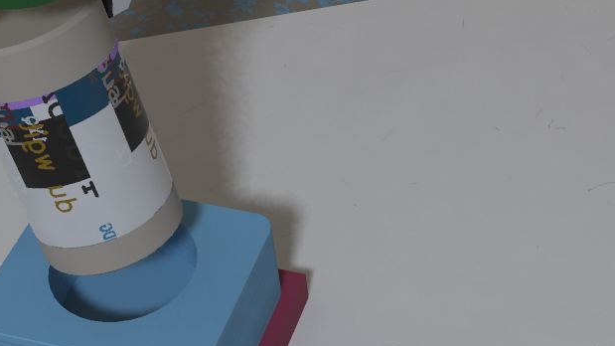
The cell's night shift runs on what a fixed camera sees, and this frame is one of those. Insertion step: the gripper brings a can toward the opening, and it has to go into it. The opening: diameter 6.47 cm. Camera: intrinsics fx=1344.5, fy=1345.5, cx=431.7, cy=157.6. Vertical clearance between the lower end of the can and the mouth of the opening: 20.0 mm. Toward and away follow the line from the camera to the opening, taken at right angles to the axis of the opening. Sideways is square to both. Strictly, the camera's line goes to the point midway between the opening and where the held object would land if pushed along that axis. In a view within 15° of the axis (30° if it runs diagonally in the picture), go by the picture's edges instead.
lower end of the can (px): (115, 232)
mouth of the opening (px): (123, 263)
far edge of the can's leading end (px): (108, 199)
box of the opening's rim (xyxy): [48, 210, 197, 321]
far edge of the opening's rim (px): (109, 213)
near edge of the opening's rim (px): (138, 317)
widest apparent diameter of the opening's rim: 152 px
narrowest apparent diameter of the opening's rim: 108 px
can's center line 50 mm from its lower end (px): (73, 136)
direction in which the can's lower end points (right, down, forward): [0.21, 0.81, 0.55]
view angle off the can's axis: 58 degrees
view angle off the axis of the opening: 43 degrees
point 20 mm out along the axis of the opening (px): (114, 233)
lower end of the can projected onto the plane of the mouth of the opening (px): (124, 263)
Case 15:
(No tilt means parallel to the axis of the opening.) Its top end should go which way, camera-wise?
Toward the camera.
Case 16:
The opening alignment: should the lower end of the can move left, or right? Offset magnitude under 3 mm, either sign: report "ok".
ok
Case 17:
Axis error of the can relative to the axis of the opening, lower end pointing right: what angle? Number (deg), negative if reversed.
7
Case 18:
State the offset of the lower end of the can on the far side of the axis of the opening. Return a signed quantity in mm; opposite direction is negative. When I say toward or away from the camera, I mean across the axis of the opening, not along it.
0.2
